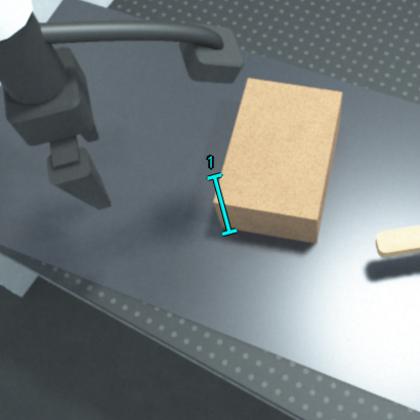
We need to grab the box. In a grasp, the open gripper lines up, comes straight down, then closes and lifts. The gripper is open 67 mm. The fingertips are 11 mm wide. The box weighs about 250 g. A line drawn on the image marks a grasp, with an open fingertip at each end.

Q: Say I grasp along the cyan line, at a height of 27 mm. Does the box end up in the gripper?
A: No
